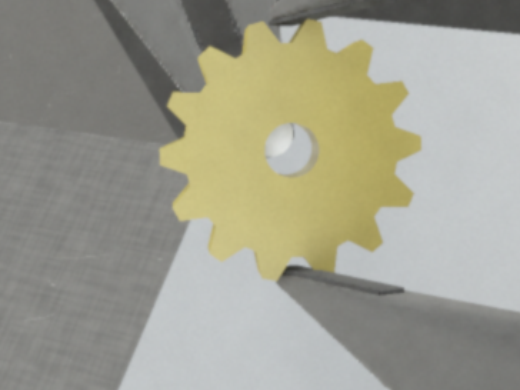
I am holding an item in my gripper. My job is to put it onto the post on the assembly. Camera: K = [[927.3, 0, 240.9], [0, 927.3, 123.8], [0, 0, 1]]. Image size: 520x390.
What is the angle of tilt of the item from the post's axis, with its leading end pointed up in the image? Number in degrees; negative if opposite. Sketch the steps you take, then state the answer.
Leading end at (285, 148)
10 mm back along its center line: (293, 150)
If it were straight, that would be at (291, 149)
The difference has a component of 1.3 px down in the image
At about 6.1 px/mm, that's 1.3 / 6.1 = 0.2 mm
Its tail end leans asin(0.2 / 10) = 1° that way, so its leading end points up in the image
Answer: 1

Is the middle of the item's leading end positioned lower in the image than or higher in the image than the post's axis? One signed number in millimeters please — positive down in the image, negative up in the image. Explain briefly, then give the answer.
Leading end at (285, 148), post at (270, 133)
Gap along the axis ≈ 1.1 mm
Pushed straight on, it lands at (285, 148)
Its miss has a component of 14.4 px down in the image
Scale that way ≈ 5.69 px/mm
Offset = 14.4 / 5.69 = 2.5 mm
Answer: 2.5

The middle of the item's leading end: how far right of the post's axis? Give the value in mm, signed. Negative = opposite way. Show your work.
Leading end at (285, 148), post at (270, 133)
Gap along the axis ≈ 1.1 mm
Pushed straight on, it lands at (285, 148)
Its miss has a component of 15.3 px right
Scale that way ≈ 5.68 px/mm
Offset = 15.3 / 5.68 = 2.7 mm
Answer: 2.7
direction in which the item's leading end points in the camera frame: [-0.07, -0.01, 1.00]
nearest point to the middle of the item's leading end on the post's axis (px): (270, 133)
